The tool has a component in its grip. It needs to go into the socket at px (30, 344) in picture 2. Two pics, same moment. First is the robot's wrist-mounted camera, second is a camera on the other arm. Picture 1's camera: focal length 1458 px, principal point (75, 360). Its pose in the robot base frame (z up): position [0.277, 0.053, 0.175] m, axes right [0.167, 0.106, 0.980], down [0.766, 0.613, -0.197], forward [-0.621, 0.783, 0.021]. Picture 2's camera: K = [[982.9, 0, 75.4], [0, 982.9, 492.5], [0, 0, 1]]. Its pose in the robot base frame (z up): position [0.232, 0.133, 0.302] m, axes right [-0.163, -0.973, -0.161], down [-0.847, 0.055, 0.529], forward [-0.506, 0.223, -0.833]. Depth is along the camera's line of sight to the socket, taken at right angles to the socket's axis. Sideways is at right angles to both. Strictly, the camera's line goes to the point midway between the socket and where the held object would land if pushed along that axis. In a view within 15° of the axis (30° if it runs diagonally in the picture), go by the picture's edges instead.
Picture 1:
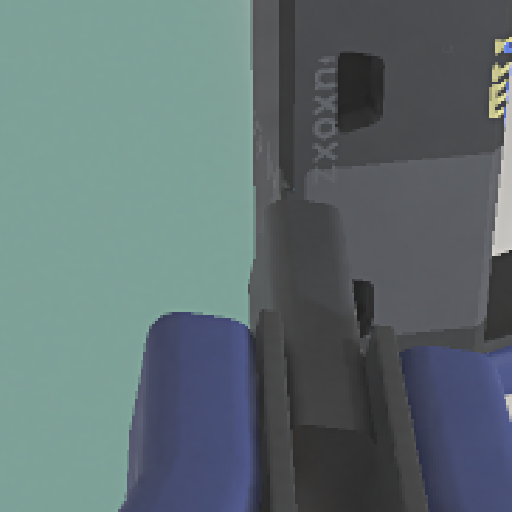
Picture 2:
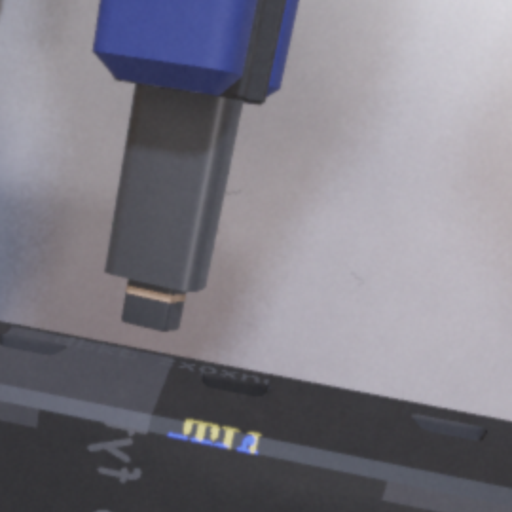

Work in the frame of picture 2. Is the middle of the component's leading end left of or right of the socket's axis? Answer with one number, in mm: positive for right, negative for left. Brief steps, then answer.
Tip at (146, 325), socket at (30, 344)
Gap along the axis ≈ 2.6 mm
Pushed straight in, it lands at (143, 346)
Its miss has a component of 112.3 px right
Scale that way ≈ 8.96 px/mm
Offset = 112.3 / 8.96 = 12.5 mm
=> 12.5
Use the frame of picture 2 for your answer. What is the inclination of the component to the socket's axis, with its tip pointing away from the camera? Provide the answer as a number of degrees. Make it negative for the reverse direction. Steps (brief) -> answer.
If it were straight, the component would be seen about 71° from end-on
It's seen about 79° from end-on
Its back end leans 79 - 71 = 8° away from the camera, so its tip points towards the camera
=> -8
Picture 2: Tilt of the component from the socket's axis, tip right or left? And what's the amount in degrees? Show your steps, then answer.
Tip at (146, 325)
20 mm back along its center line: (181, 138)
If it were straight, that would be at (177, 139)
The difference has a component of 4.6 px right
At about 9.65 px/mm, that's 4.6 / 9.65 = 0.5 mm
Its back end leans asin(0.5 / 20) = 1° that way, so its tip points left
=> left, 1°
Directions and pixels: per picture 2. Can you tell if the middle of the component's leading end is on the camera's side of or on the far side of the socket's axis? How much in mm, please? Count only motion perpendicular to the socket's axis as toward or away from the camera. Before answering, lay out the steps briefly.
Picture 2: tip at (146, 325), socket at (30, 344)
Picture 1: tip at (291, 224), socket at (352, 310)
Let g be the gap along the axis, d the offset away from picture 2's camera, and s the offset to the right in picture 2
s ≈ 12.5 mm
In picture 2 it looks 3.7 mm out along the axis: 0.94 g + 0.35 d - 0.02 s = 3.7
In picture 1 it looks -2.3 mm across the axis (right is positive): -0.99 d + 0.16 s = -2.3
Solving: g = 2.6 mm, d = 4.3 mm
=> far side, 4.3 mm
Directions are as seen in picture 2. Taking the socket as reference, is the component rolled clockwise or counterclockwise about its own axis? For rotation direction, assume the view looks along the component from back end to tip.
clockwise
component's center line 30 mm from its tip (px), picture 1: (311, 438)
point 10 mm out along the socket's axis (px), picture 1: (375, 372)
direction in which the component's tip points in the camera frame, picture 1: [0.07, -0.59, 0.81]
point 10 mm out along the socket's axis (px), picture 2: (39, 254)
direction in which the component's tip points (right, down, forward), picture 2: [-0.15, 0.92, 0.37]
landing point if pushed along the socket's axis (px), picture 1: (286, 210)
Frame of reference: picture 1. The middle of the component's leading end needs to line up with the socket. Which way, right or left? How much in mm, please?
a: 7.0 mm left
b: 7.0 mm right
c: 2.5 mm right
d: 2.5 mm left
c
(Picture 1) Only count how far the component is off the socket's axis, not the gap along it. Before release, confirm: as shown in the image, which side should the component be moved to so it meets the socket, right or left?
Right
